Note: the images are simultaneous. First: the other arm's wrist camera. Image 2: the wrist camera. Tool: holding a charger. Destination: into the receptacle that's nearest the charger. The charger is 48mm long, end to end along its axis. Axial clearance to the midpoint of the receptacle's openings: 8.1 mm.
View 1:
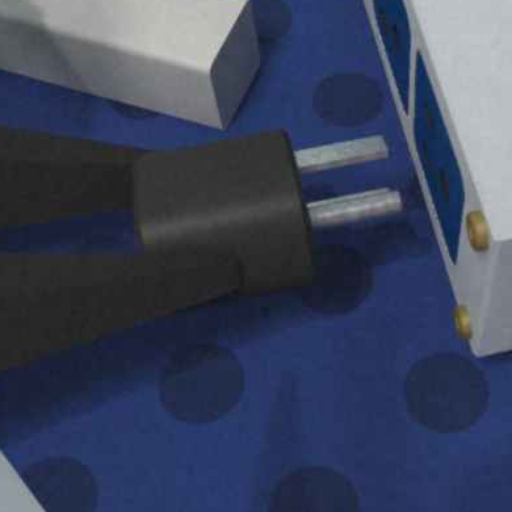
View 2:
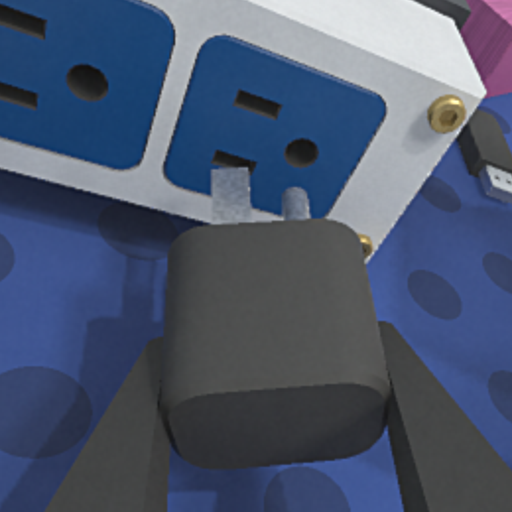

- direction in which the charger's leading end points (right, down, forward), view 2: [-0.11, -0.81, 0.58]
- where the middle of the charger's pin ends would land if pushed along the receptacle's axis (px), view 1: (434, 177)
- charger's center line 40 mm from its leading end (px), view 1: (191, 226)
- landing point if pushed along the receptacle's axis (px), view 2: (259, 169)
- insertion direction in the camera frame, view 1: [0.97, -0.20, 0.15]

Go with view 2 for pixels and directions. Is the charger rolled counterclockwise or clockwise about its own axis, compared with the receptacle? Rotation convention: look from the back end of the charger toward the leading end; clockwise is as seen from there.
counterclockwise

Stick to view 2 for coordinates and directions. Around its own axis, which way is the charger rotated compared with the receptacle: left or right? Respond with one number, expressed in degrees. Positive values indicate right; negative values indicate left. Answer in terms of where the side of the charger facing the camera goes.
-24
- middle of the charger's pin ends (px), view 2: (261, 197)

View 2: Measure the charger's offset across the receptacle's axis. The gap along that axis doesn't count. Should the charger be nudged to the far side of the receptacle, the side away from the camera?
No

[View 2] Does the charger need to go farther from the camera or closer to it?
Closer to the camera, by 6 mm.
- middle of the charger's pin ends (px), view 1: (394, 185)
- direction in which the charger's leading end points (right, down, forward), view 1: [0.97, -0.20, 0.15]
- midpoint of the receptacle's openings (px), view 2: (272, 143)
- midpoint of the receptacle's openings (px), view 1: (435, 160)
